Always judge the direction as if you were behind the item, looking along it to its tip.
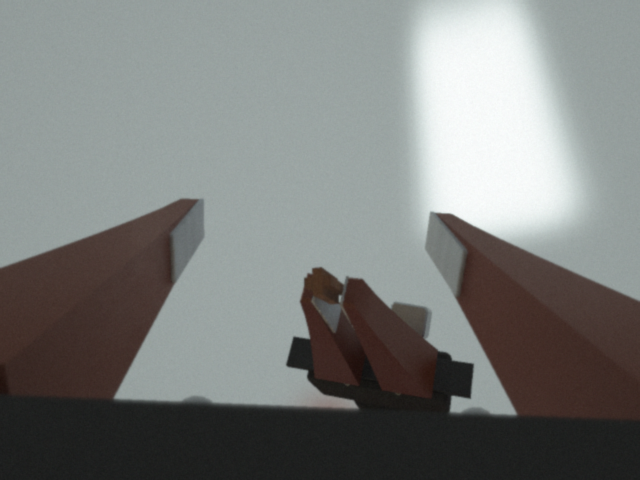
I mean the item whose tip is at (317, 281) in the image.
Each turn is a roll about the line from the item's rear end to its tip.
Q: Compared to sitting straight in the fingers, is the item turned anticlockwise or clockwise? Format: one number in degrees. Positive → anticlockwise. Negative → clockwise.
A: -11
